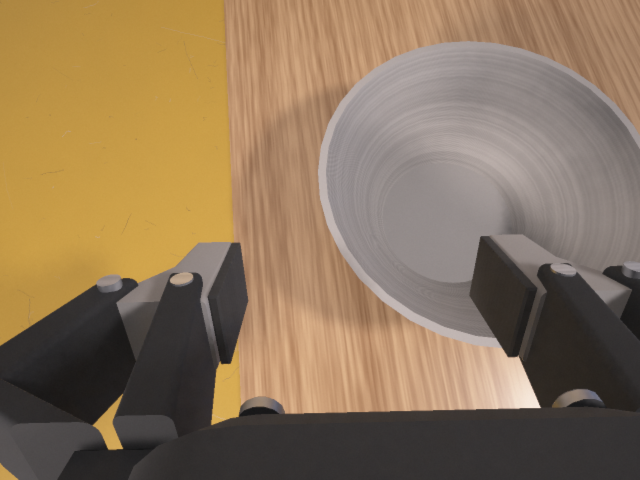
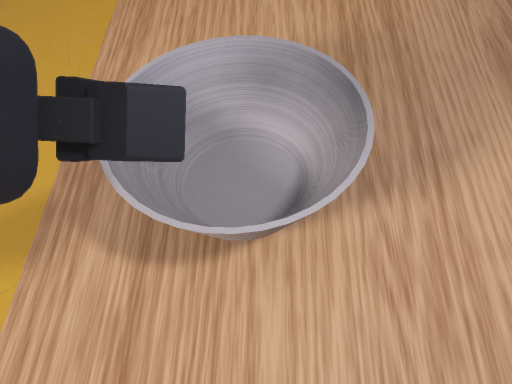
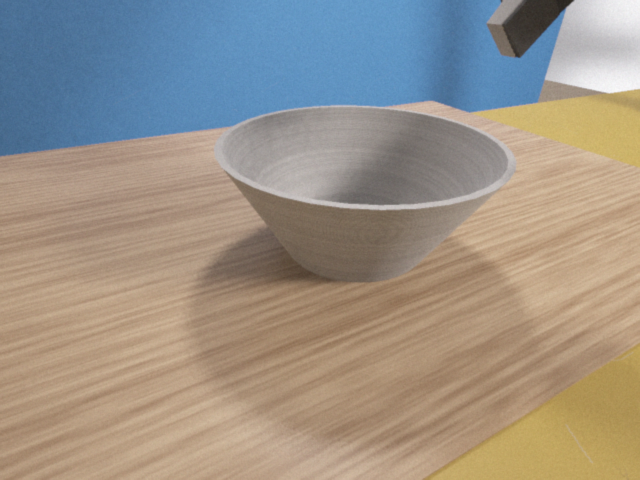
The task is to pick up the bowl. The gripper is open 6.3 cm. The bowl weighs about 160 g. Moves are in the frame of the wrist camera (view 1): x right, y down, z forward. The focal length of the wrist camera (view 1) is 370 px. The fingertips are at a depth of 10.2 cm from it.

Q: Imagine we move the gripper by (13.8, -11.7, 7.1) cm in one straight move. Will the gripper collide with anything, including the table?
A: No
